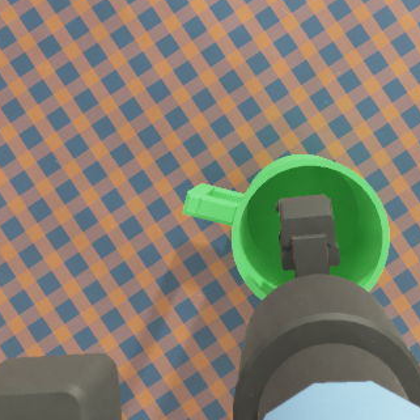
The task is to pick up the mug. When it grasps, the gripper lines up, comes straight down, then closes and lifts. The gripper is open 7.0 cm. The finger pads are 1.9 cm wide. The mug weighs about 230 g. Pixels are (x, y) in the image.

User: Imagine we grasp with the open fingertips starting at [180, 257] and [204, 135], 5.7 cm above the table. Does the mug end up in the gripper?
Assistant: Yes
